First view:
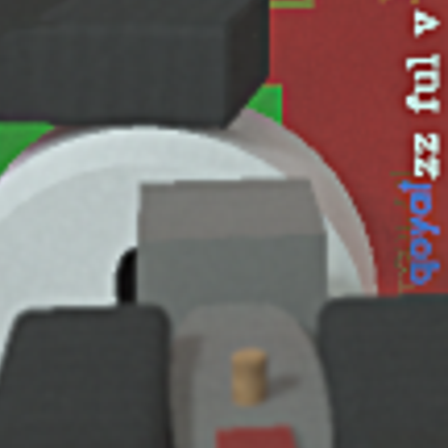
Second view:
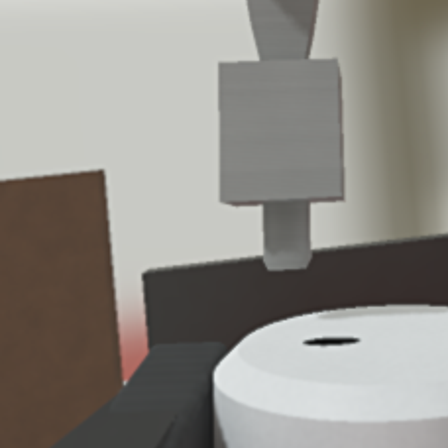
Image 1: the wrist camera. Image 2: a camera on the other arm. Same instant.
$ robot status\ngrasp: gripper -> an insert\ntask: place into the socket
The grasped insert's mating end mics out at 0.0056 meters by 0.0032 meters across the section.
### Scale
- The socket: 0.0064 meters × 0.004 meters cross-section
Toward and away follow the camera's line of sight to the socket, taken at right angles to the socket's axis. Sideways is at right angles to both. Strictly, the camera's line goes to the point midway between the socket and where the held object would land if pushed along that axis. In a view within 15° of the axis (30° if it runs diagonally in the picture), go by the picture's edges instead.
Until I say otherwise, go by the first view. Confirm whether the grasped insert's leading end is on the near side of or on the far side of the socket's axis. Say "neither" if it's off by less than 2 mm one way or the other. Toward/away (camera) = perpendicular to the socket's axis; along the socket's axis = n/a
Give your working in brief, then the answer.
The first view: leading end at (221, 243), socket at (137, 284)
The second view: leading end at (287, 269), socket at (331, 341)
Let g be the gap along the axis, d the offset away from the first view's camera, and s the offset to the right in the first view
s ≈ 4.8 mm
In the first view it looks -5.5 mm out along the axis: 0.35 g + 0.94 d - 0.04 s = -5.5
In the second view it looks 8.5 mm out along the axis: 0.97 g - 0.11 d + 0.22 s = 8.5
Solving: g = 6.7 mm, d = -8.2 mm
Answer: near side
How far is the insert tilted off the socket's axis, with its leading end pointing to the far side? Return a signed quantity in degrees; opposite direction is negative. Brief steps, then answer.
Leading end at (221, 243)
30 mm back along its center line: (235, 373)
If it were straight, that would be at (165, 390)
The difference has a component of 41.7 px to the near side
At about 15.98 px/mm, that's 41.7 / 15.98 = 2.6 mm
Its back end leans asin(2.6 / 30) = 5° that way, so its leading end points to the far side
Answer: 5
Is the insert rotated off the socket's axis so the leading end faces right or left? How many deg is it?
left, 7°
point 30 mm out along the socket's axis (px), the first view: (64, 433)
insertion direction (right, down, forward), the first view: [0.00, -0.05, 1.00]
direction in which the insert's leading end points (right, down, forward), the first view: [-0.15, -0.02, 0.99]
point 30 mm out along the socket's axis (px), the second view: (331, 69)
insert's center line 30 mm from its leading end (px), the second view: (283, 23)
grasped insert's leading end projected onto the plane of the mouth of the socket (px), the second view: (287, 326)
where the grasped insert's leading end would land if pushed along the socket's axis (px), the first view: (231, 218)
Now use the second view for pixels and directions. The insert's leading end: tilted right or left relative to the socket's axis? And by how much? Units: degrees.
right, 1°
